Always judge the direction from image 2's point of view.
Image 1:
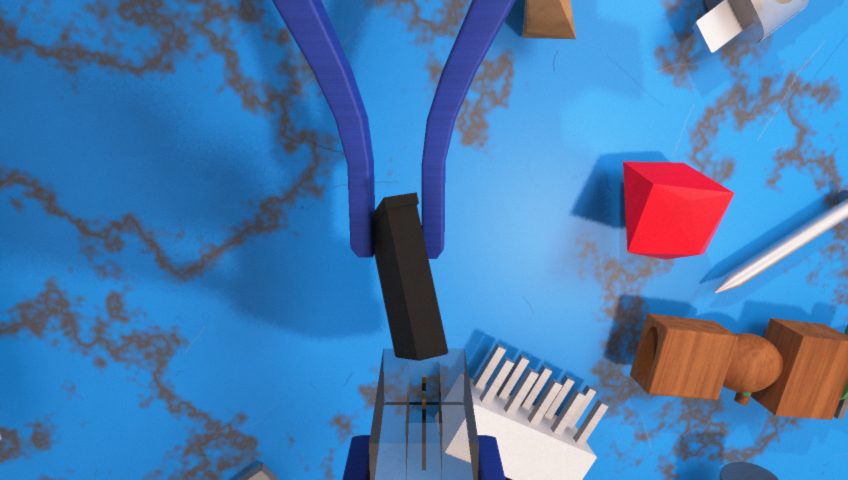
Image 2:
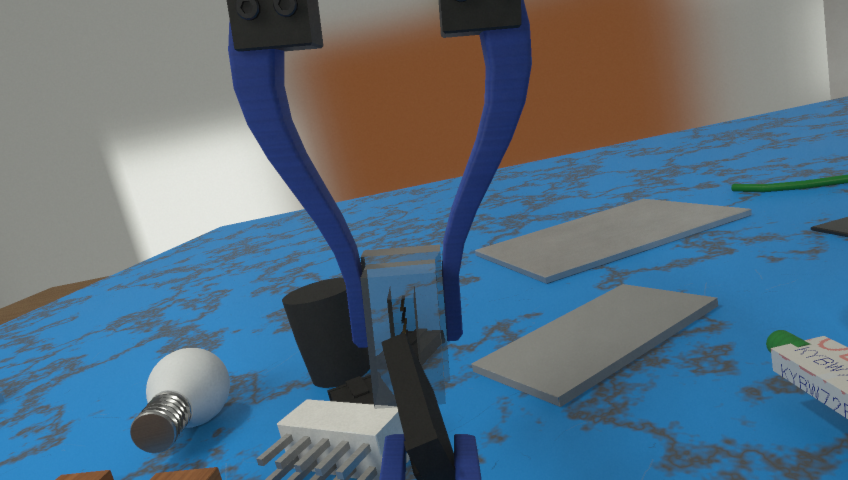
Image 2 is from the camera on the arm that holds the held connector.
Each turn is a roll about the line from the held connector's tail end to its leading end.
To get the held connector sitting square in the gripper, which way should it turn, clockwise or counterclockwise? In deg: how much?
Clockwise, 18 degrees

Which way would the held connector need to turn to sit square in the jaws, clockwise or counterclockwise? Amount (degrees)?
Clockwise, 18 degrees
